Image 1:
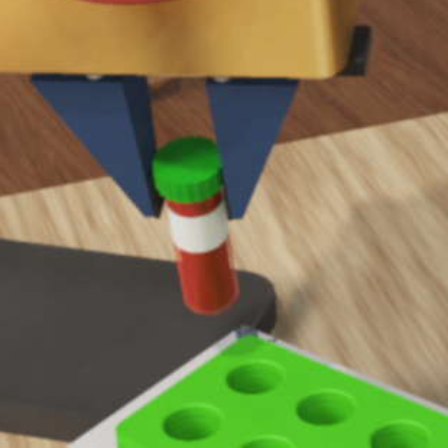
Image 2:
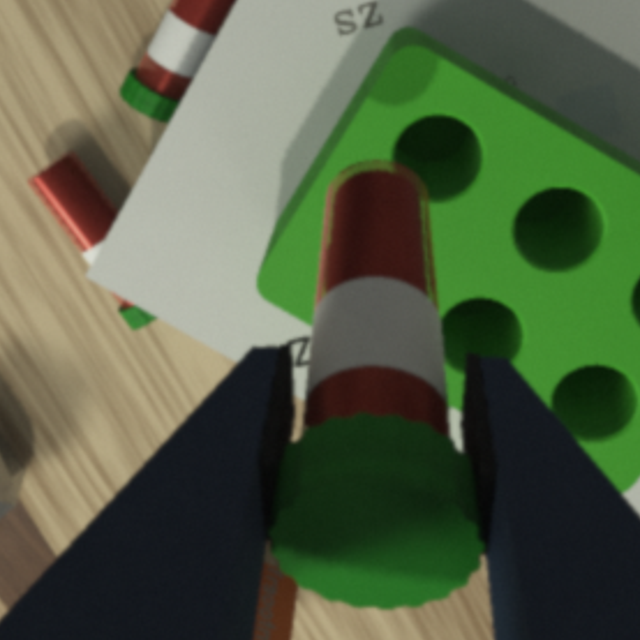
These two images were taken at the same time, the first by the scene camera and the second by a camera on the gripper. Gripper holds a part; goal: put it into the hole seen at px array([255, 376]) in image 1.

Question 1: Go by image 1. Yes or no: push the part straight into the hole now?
No. Tilt the part's tail end 3° right and 15° away from the camera, pivoting on its tip. Shift the part 11.2 mm right and 4.0 mm towards the camera. Then slide it straight in.
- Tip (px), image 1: (211, 296)
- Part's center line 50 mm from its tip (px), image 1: (191, 178)
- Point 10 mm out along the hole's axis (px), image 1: (253, 349)
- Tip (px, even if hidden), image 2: (377, 199)
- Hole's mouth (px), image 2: (437, 158)
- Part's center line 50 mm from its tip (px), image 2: (375, 481)
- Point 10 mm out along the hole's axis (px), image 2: (442, 174)
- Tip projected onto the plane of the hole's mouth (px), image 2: (377, 150)
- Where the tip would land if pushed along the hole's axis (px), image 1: (217, 372)
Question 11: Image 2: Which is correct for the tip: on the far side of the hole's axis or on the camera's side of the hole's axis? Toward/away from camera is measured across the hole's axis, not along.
Camera's side
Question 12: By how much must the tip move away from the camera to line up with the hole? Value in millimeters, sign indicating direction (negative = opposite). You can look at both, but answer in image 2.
3.0
